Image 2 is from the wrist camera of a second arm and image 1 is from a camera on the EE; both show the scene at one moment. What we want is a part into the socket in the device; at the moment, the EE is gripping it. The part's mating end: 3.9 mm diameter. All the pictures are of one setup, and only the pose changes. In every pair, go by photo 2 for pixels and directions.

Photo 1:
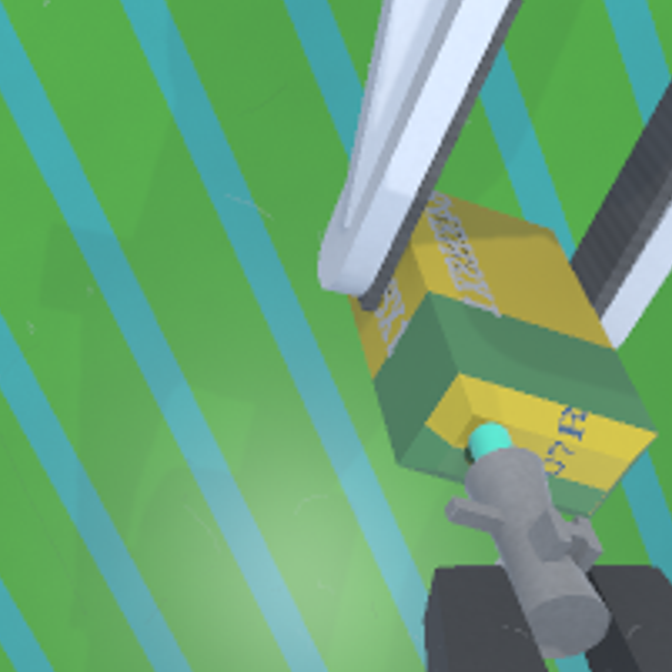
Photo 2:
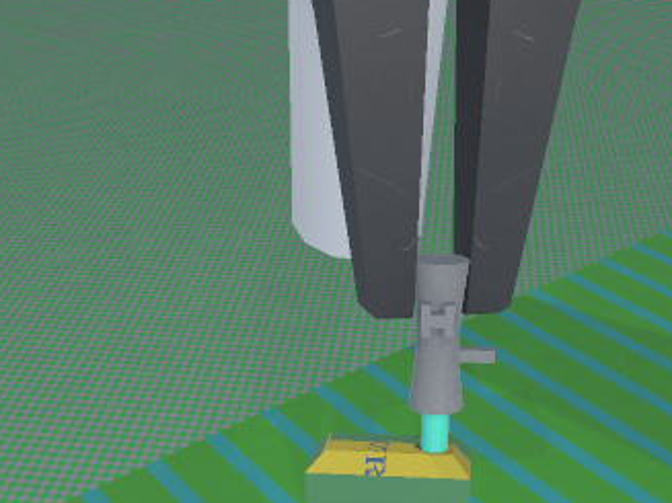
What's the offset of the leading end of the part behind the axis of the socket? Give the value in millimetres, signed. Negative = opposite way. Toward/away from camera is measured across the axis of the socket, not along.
-2

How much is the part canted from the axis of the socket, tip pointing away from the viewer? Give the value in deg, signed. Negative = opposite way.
1

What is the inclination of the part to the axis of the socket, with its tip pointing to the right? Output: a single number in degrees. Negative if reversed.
0
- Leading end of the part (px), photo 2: (434, 448)

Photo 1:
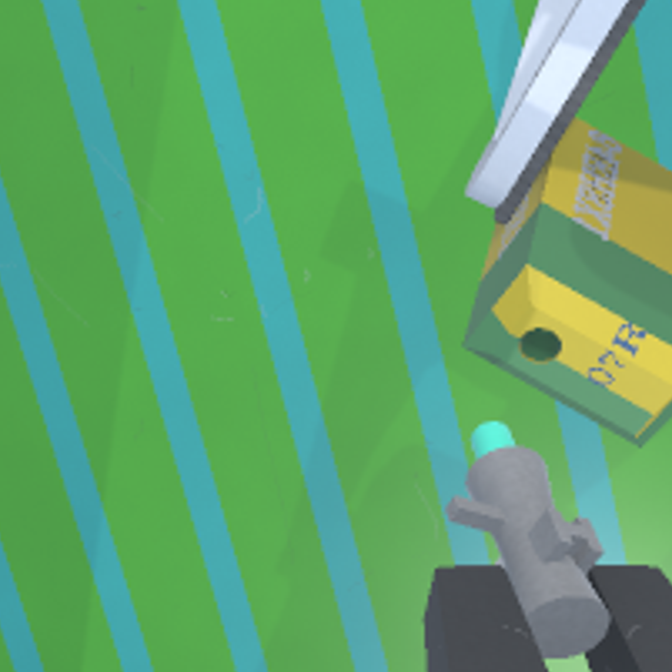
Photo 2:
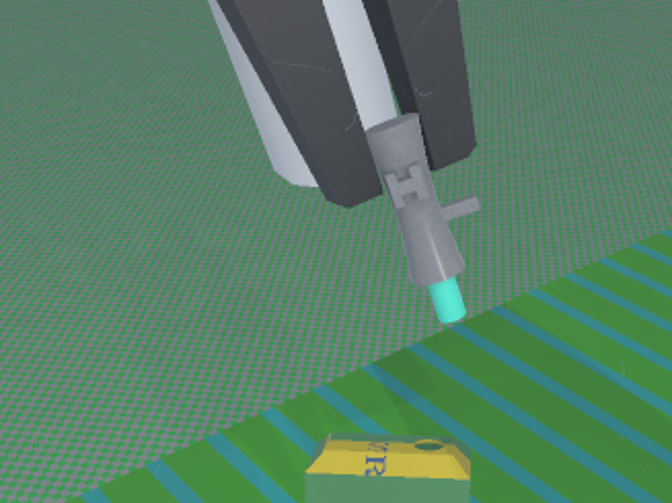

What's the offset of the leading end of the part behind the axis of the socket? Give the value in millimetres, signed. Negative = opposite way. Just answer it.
1

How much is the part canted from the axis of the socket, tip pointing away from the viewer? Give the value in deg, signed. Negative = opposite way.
7

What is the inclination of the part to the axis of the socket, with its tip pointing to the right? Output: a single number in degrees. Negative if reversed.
19
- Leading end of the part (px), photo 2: (453, 317)

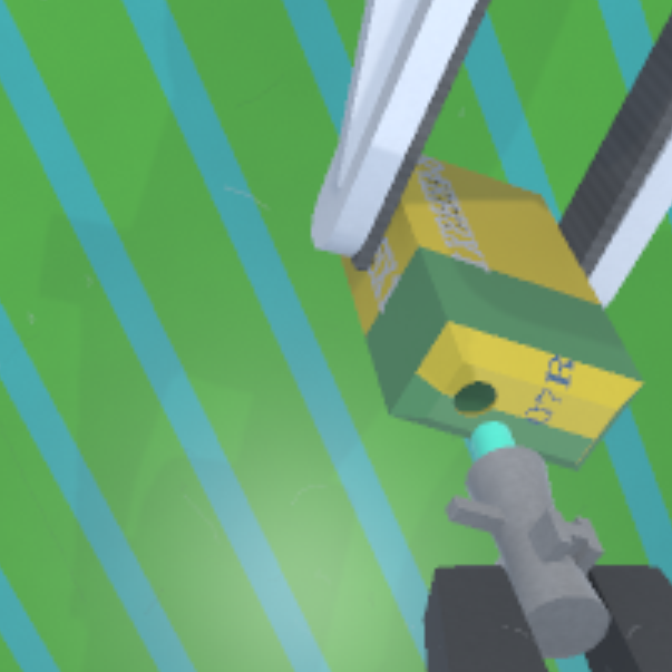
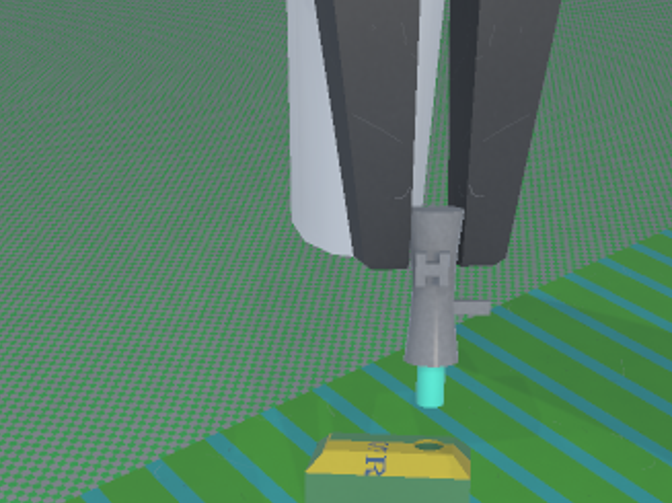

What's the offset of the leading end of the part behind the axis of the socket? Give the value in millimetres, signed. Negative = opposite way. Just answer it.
0

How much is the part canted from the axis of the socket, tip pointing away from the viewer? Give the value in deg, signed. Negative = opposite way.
0

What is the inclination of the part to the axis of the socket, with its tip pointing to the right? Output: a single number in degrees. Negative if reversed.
0
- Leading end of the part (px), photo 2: (429, 403)

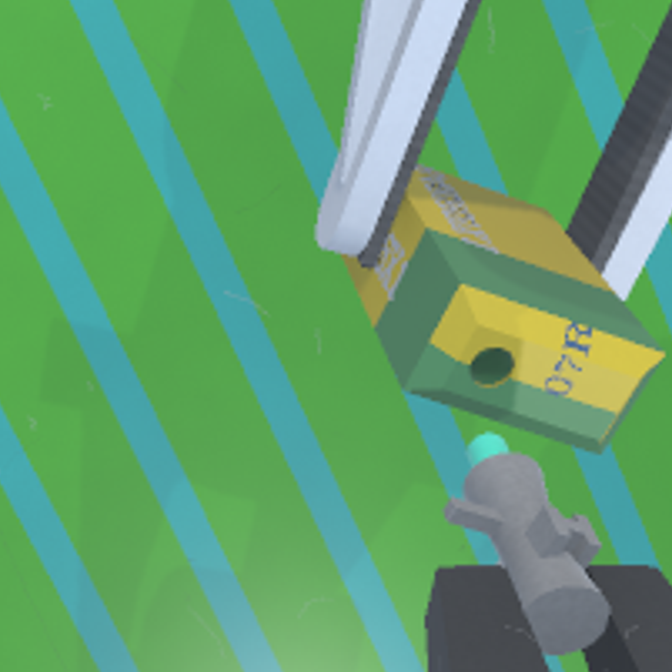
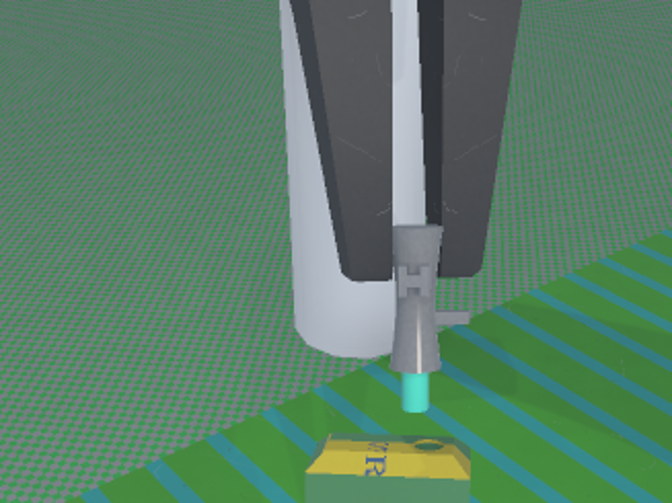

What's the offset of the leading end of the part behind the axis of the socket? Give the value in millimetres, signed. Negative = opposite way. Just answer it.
7

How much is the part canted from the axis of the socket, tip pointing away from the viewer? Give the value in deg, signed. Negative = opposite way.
-3

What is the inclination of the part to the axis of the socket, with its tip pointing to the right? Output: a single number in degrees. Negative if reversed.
1
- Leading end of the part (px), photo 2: (415, 409)

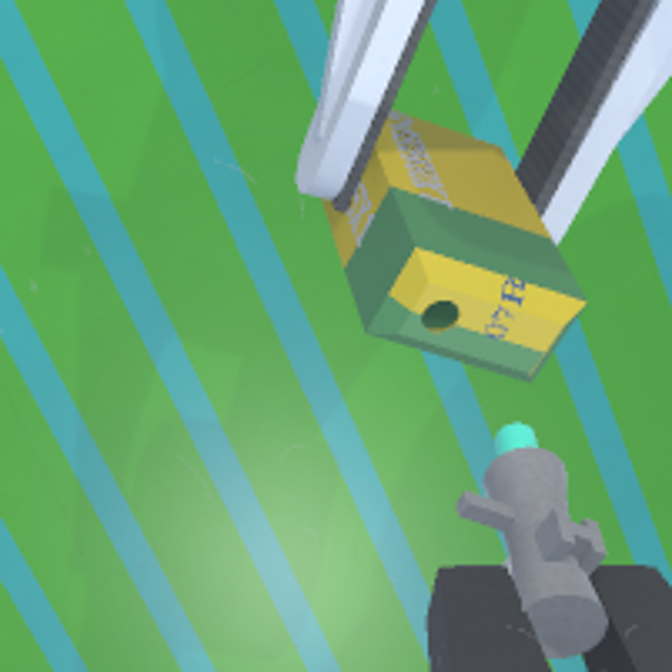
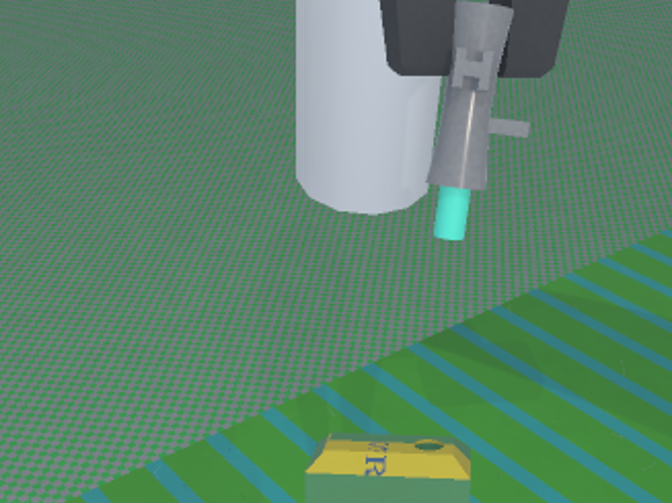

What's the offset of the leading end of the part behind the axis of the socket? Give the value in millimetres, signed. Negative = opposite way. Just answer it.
-5

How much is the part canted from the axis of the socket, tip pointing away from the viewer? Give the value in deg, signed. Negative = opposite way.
-2

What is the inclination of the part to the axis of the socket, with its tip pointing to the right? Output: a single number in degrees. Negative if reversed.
-6
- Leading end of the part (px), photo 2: (448, 237)
